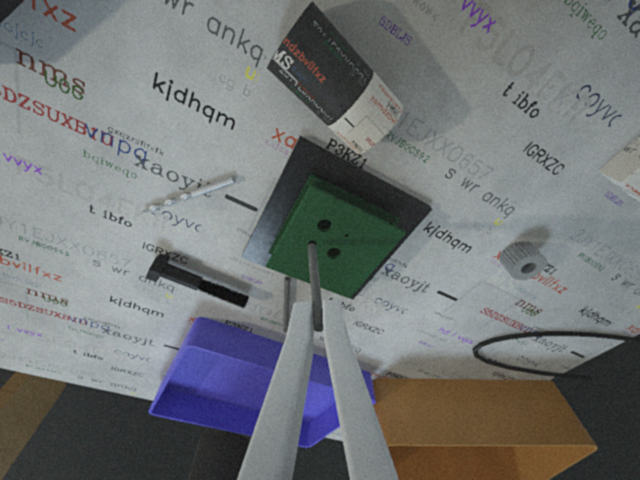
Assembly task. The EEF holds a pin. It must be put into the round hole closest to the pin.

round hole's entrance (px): (312,244)
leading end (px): (311,246)
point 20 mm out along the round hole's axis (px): (312,264)
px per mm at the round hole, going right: 1.5
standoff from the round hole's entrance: 6.2 mm
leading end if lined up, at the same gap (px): (312,250)
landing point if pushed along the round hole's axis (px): (311,241)
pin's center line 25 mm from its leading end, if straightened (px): (311,273)
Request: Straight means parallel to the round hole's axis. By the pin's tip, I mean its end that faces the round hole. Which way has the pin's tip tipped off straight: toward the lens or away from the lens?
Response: Away from the lens, by 6°.
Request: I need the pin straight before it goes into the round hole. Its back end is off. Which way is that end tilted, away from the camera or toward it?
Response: Toward the camera.
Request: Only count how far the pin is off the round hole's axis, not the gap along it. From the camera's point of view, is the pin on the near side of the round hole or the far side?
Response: The near side.
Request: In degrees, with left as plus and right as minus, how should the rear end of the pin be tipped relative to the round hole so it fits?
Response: +3°
